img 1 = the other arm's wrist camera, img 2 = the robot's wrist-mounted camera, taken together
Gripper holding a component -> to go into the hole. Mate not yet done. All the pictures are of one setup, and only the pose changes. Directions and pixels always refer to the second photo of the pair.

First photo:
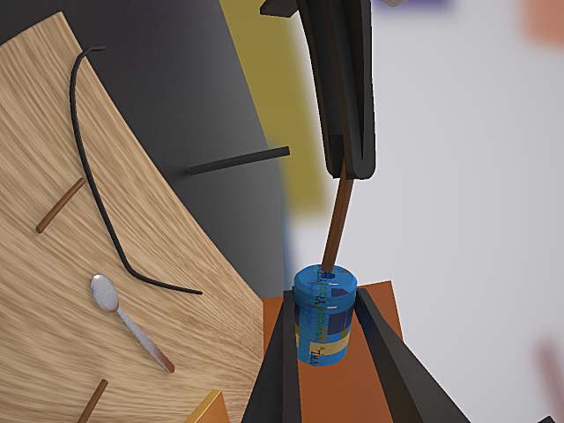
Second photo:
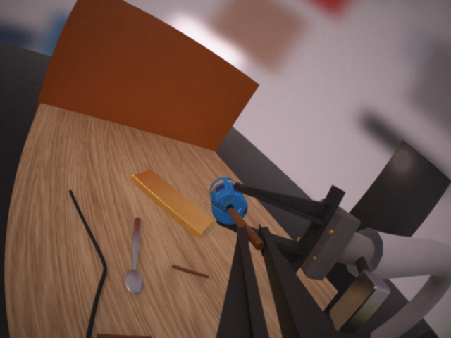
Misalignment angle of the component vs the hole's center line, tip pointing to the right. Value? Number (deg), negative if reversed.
-8
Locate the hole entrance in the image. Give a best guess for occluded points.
(230, 207)
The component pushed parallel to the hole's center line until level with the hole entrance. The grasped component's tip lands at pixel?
(230, 209)
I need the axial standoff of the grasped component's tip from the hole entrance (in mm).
3.2 mm

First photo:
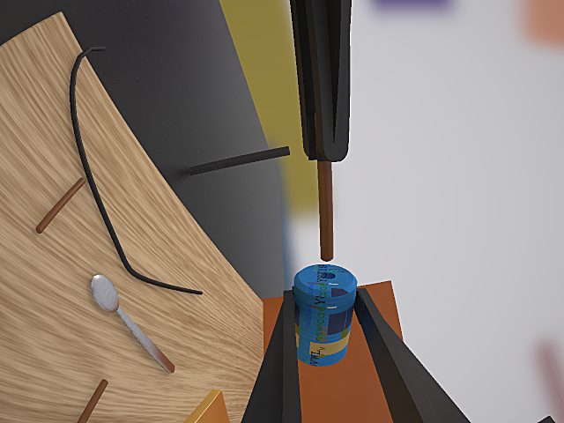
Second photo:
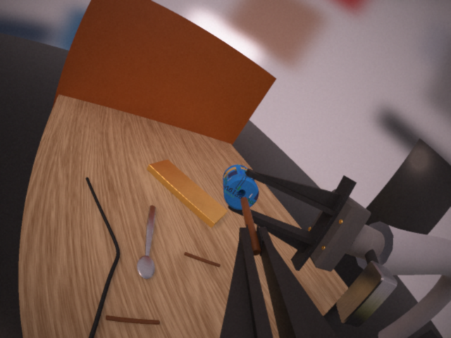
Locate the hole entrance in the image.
(241, 193)
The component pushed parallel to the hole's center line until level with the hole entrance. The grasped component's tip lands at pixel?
(242, 195)
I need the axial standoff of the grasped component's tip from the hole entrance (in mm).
10.2 mm

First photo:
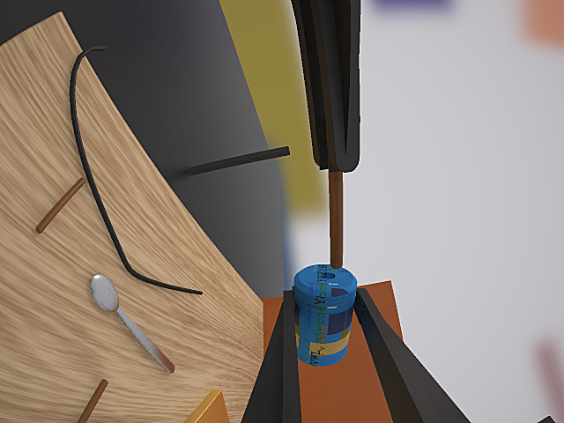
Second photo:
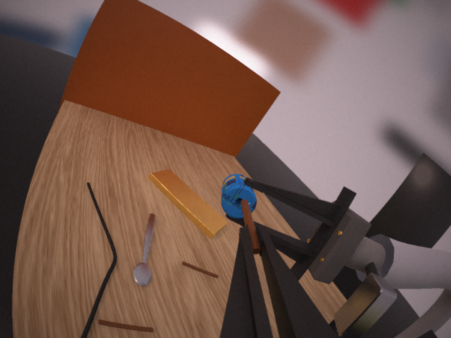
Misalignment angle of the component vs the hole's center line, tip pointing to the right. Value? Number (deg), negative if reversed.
0
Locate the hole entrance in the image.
(239, 201)
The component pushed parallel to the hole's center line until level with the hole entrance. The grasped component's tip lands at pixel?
(243, 199)
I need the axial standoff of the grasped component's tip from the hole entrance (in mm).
6.5 mm

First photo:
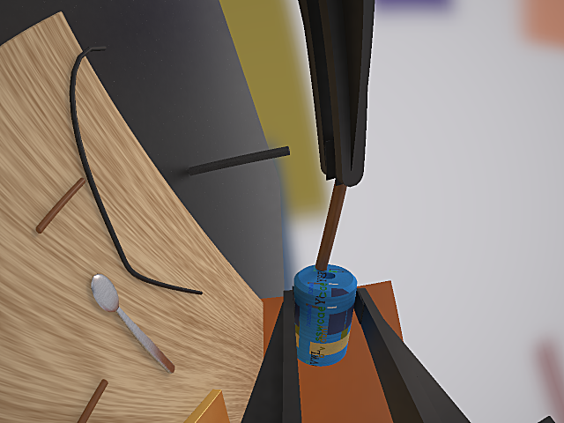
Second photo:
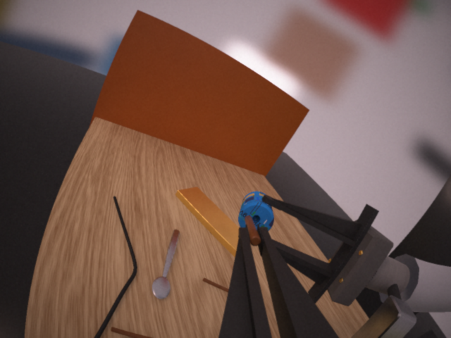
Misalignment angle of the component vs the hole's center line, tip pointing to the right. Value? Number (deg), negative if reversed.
-5
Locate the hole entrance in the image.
(256, 218)
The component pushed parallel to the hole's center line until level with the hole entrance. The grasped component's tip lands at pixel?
(248, 218)
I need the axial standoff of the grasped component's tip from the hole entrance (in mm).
0.5 mm

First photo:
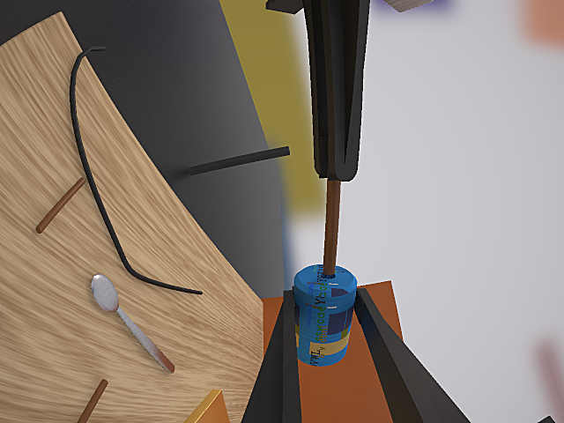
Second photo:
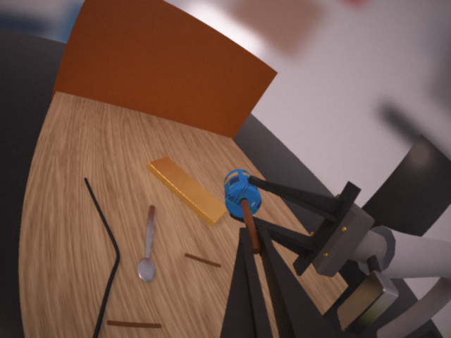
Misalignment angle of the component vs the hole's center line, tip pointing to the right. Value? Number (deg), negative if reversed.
0
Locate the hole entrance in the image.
(243, 201)
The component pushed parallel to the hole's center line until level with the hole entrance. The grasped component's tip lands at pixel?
(243, 201)
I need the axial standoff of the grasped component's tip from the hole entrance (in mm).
1.3 mm

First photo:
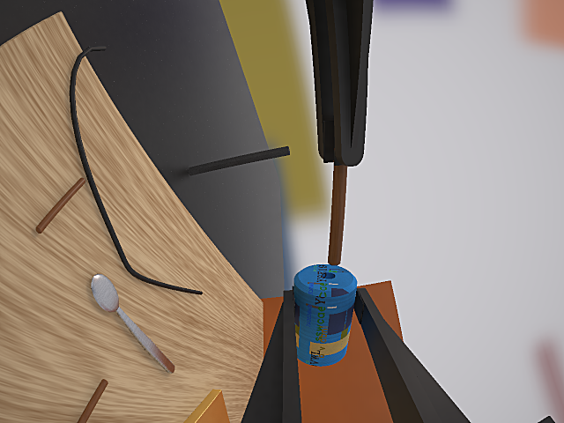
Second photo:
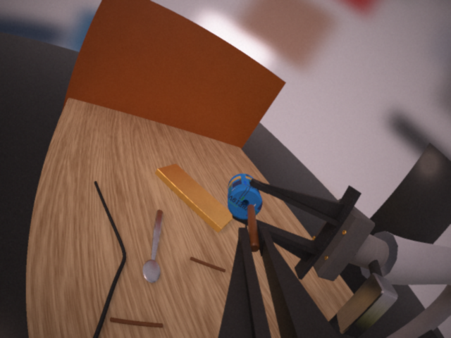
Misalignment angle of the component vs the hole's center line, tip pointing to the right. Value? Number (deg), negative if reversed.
3
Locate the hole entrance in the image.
(245, 203)
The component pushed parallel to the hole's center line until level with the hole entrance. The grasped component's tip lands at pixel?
(249, 203)
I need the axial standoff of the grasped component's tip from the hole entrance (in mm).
8.6 mm
